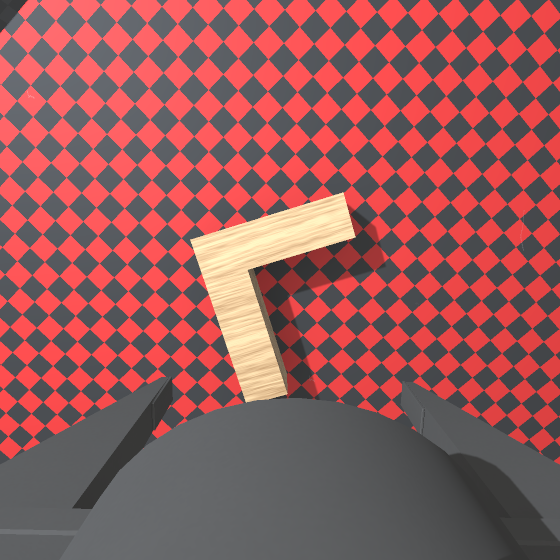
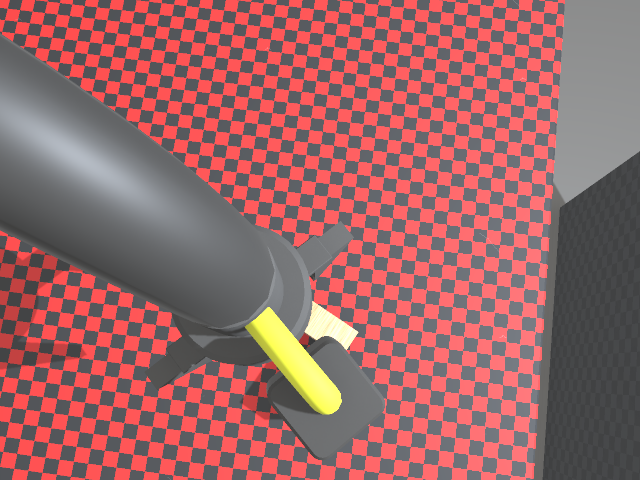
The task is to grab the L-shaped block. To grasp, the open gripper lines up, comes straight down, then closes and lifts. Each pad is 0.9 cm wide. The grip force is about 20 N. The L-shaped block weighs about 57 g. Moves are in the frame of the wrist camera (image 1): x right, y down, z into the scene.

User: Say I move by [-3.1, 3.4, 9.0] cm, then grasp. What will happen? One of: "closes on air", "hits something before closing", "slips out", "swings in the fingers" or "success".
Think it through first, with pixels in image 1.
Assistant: Open fingertips: [163, 402] and [302, 405]
Their height above the table: 0.8 cm
Way in: clear.
Between the pads: nothing. They close 0.5 cm to the side of it.
Answer: closes on air

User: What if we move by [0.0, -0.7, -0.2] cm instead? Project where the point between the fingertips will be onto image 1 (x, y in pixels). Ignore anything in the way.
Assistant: [286, 374]

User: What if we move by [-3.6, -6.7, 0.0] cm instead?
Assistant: [189, 207]

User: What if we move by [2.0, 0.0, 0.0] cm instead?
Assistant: [340, 390]

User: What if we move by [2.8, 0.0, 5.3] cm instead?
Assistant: [340, 360]
